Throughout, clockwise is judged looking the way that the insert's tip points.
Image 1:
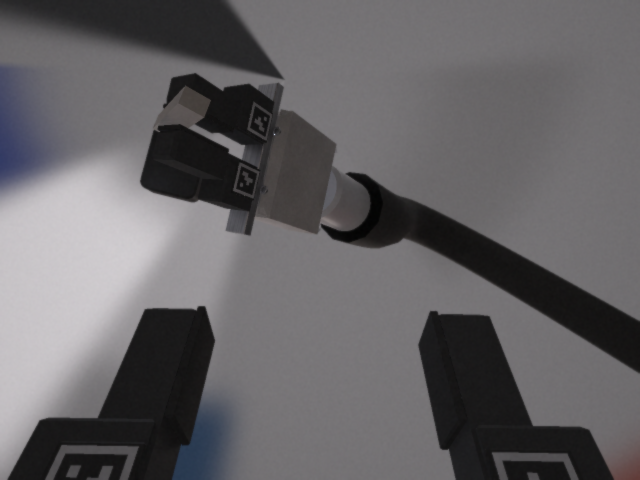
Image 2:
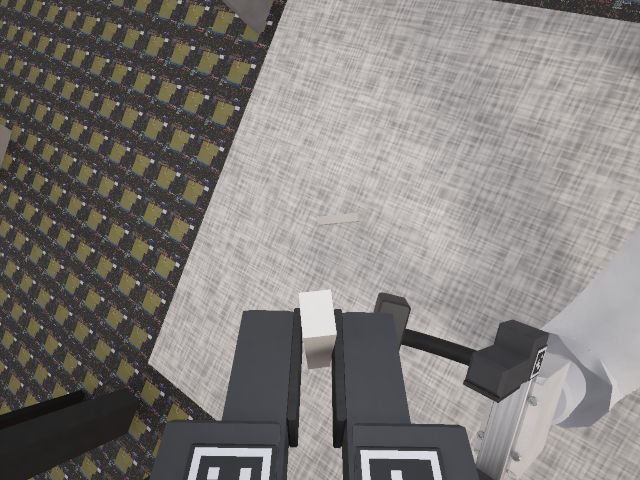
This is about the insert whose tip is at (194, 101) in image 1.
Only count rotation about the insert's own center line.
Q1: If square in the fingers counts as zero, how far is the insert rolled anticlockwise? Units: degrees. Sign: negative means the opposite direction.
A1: +7.3
